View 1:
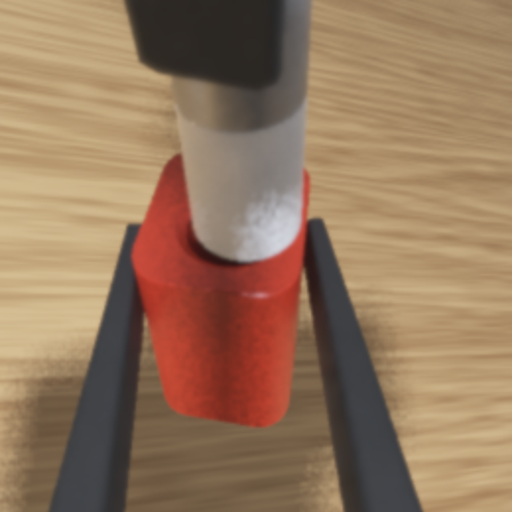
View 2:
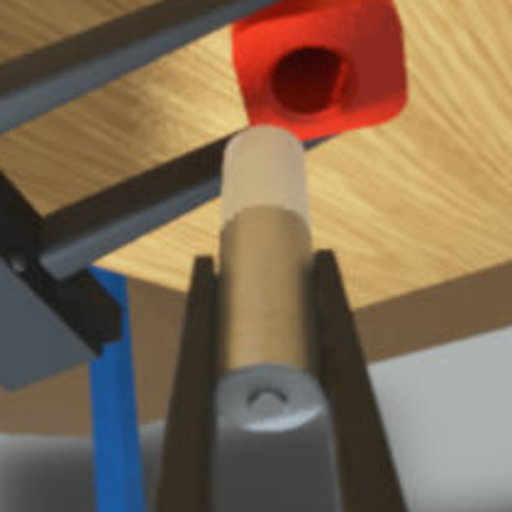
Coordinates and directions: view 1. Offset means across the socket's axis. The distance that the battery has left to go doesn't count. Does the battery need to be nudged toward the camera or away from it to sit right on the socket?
Away from it
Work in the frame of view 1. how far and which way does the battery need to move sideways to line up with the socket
3 mm left
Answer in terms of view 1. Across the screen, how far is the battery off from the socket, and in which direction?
3 mm to the right
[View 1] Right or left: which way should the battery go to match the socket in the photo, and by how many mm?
Left, 3 mm
